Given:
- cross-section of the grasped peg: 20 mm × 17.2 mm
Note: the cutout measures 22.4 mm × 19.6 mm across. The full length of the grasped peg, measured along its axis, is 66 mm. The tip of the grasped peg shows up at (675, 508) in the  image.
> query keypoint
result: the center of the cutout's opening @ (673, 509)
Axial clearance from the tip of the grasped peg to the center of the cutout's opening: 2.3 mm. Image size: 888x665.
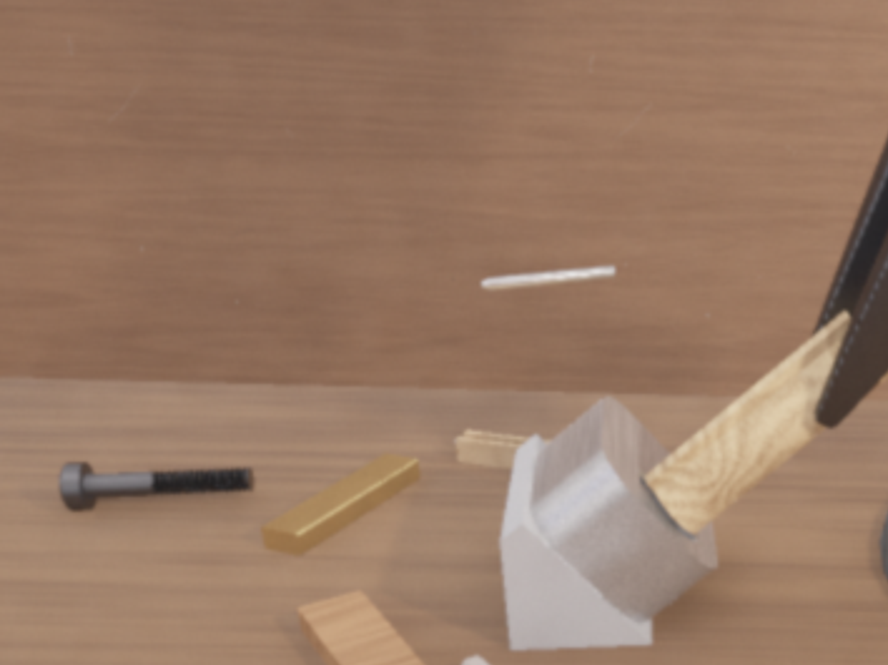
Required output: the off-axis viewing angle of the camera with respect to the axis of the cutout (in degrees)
75°
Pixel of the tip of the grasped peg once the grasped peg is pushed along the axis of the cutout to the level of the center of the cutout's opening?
(668, 513)
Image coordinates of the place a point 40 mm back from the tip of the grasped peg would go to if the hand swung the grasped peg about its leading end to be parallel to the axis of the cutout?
(793, 414)
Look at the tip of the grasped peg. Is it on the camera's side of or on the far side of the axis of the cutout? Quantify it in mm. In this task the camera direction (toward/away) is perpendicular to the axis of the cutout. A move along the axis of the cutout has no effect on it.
Hard to tell from this view: somewhere between 9.0 mm to the camera's side and 2.0 mm to the far side. I'd look again from closer, or from another side.
